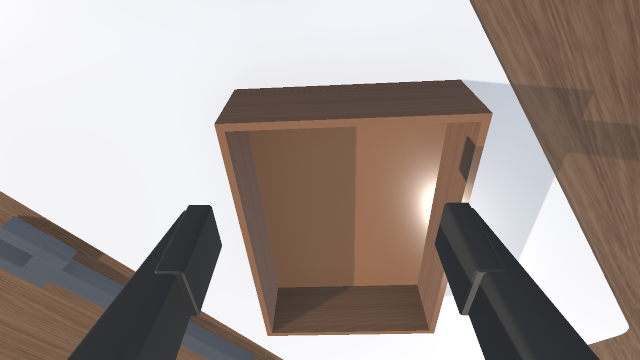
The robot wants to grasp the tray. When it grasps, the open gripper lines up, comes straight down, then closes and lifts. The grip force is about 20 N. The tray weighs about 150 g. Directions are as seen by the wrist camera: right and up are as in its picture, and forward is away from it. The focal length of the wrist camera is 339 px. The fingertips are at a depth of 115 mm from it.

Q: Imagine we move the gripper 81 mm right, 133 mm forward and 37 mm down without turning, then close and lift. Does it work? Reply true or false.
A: true
